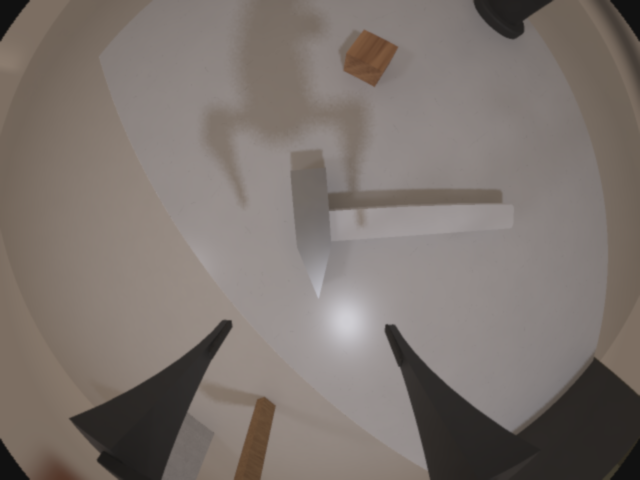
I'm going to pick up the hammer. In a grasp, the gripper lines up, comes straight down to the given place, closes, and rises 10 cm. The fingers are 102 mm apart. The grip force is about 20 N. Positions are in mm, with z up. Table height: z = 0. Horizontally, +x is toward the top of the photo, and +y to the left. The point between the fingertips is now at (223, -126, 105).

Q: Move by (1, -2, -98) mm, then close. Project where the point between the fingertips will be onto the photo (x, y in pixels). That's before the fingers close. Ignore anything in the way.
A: (315, 274)

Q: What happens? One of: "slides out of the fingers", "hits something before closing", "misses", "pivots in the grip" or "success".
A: pivots in the grip

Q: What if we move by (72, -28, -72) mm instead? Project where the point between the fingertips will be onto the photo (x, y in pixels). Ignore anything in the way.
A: (344, 207)

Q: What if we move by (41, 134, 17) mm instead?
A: (118, 268)

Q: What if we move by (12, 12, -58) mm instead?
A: (296, 278)

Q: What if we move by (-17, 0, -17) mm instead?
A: (309, 334)

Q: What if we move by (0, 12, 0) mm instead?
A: (288, 327)

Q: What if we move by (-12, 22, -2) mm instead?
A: (276, 339)

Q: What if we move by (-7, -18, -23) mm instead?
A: (332, 319)

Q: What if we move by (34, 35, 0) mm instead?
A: (248, 278)
